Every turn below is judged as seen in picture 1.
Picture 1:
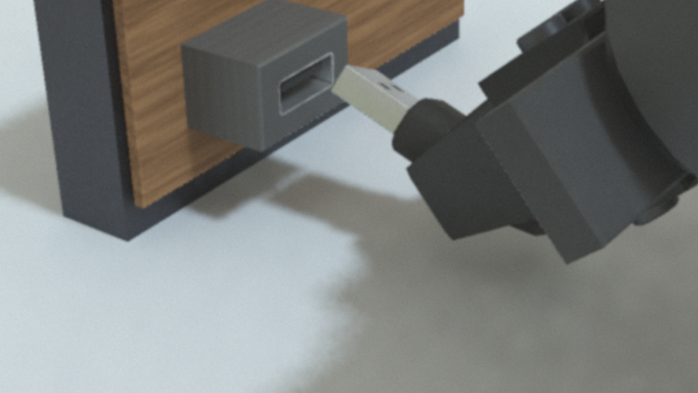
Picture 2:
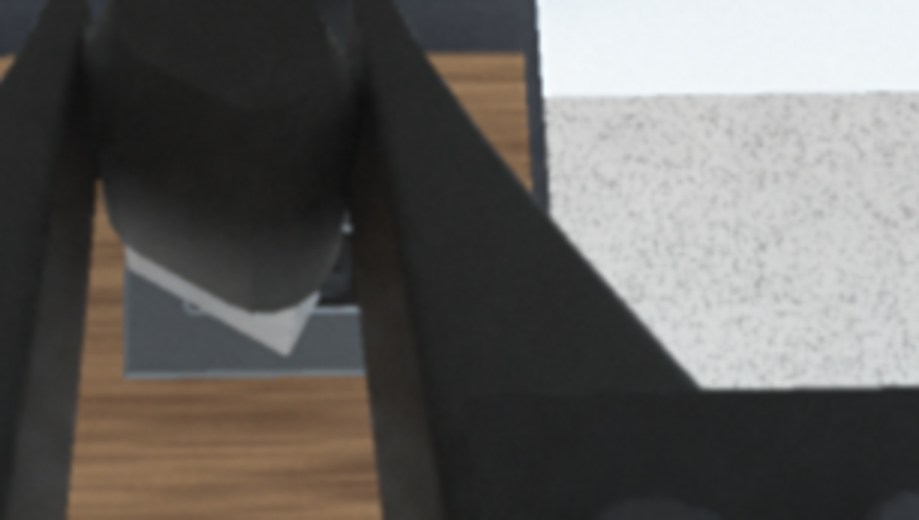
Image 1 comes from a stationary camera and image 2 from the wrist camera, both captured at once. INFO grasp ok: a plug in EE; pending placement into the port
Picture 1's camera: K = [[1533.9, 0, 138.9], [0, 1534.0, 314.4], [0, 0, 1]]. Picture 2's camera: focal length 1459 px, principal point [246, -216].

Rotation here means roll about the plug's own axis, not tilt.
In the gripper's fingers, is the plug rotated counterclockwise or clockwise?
Clockwise
